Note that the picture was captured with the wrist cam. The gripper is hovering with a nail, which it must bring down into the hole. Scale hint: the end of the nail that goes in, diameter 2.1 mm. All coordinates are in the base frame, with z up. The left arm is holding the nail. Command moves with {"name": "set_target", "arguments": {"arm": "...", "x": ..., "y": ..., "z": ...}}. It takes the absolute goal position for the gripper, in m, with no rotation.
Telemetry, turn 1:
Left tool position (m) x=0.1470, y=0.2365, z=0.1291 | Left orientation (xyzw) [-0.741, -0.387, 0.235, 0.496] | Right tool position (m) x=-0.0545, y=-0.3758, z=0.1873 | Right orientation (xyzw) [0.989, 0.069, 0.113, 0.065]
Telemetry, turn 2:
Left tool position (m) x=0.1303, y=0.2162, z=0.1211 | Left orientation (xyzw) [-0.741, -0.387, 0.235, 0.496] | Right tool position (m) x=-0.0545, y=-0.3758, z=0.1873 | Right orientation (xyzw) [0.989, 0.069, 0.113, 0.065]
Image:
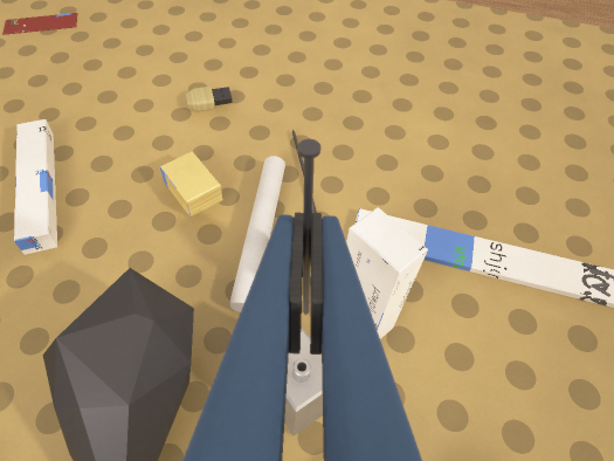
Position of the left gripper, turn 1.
x=0.1470, y=0.2365, z=0.1291
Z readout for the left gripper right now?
0.1211
